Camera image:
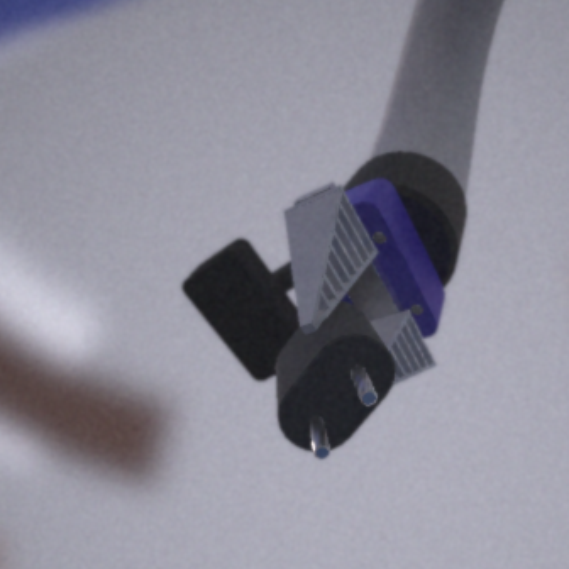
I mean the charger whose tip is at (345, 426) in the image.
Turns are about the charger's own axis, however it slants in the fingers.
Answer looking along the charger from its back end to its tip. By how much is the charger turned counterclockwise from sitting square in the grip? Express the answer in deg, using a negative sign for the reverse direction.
-21
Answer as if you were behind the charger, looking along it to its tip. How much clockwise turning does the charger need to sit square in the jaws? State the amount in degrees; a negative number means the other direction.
-21
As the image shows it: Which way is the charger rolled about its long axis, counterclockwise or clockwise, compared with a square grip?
counterclockwise
